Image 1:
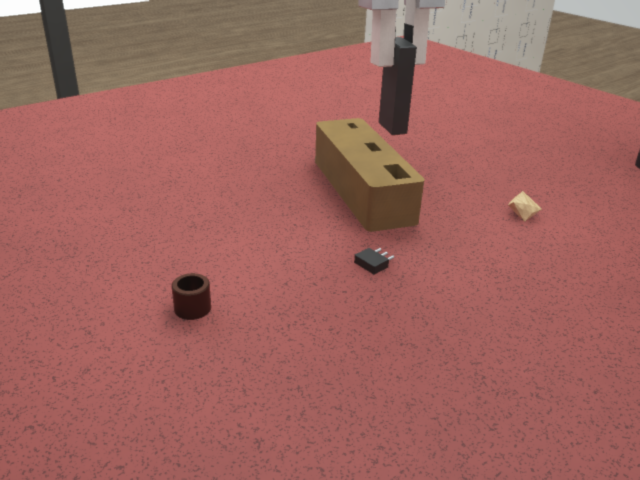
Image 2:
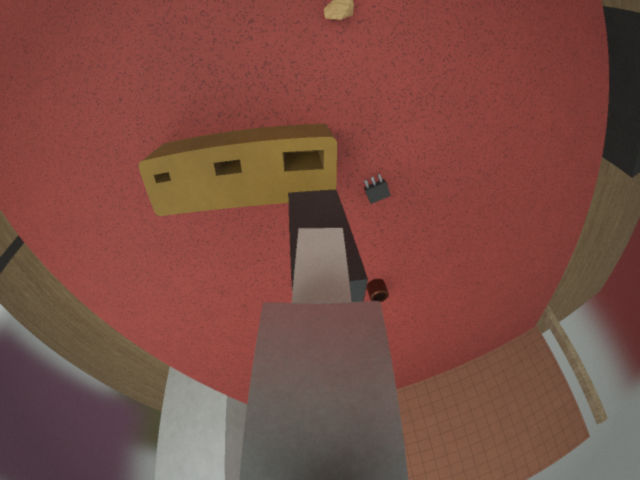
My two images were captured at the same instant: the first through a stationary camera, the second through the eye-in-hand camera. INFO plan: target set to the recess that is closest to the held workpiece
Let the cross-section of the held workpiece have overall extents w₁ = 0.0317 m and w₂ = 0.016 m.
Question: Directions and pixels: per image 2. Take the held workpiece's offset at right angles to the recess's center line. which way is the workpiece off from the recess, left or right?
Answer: right

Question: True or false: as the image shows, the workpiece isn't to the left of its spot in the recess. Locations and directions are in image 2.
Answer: True

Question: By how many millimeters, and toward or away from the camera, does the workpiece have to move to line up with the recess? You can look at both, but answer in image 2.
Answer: 11.3 mm toward the camera.

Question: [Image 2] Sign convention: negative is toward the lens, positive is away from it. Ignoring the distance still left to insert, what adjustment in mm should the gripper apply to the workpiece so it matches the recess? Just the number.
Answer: -11.3
